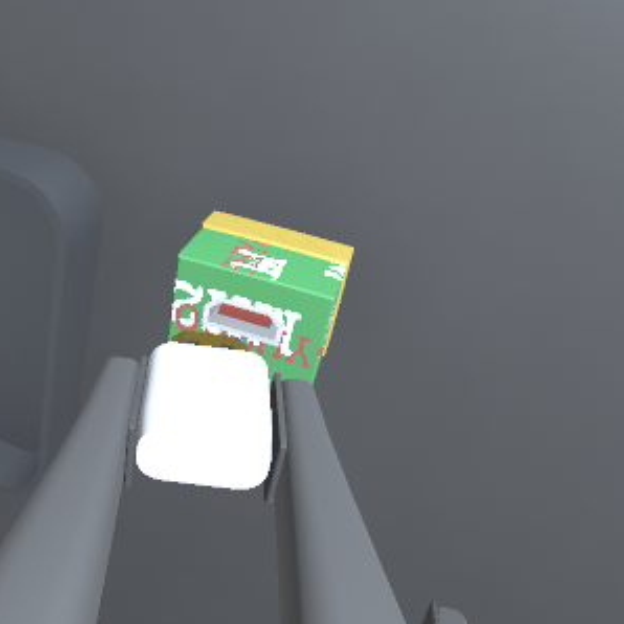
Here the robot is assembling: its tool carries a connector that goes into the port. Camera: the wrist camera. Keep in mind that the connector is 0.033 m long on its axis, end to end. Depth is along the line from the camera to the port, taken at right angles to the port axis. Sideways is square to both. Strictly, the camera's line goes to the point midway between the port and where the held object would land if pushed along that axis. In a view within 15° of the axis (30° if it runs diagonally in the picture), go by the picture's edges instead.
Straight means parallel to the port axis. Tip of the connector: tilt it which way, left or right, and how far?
15° to the right
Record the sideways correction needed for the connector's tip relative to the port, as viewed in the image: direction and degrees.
Right, 15°
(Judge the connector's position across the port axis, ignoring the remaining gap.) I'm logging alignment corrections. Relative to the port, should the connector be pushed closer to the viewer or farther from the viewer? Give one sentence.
It should be pushed farther from the viewer.
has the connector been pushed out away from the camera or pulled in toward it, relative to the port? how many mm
pulled in toward the camera, 2.0 mm
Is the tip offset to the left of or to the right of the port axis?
left
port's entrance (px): (243, 319)
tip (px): (209, 342)
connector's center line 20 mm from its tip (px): (206, 408)
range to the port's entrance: 14.5 cm
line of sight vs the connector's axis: 32 degrees
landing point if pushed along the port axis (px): (233, 304)
